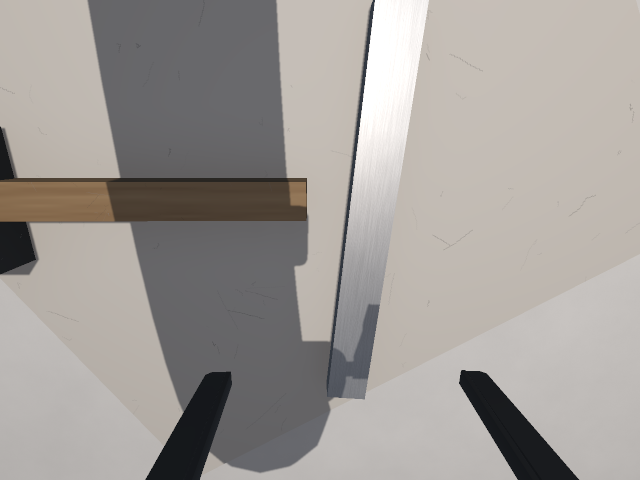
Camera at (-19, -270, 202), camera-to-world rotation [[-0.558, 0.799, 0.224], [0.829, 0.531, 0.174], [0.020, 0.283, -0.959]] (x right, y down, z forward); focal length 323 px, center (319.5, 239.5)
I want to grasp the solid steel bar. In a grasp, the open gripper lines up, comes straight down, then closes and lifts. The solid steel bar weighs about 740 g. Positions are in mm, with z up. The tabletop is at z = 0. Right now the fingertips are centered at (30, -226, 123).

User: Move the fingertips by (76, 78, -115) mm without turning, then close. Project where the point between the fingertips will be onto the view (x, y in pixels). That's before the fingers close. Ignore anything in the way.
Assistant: (357, 390)

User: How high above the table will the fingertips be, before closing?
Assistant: 8 mm

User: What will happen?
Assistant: It swings in the fingers, since they grip too far from its center of mass.

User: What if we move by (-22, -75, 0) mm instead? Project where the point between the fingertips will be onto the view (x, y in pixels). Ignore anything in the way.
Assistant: (143, 166)

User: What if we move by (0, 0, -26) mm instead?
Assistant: (339, 329)

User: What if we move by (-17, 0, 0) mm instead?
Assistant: (381, 334)

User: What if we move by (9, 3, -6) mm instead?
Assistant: (335, 386)

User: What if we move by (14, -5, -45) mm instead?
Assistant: (307, 323)

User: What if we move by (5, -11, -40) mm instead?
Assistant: (307, 306)

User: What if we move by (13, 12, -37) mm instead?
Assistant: (343, 351)

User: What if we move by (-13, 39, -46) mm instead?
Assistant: (425, 324)
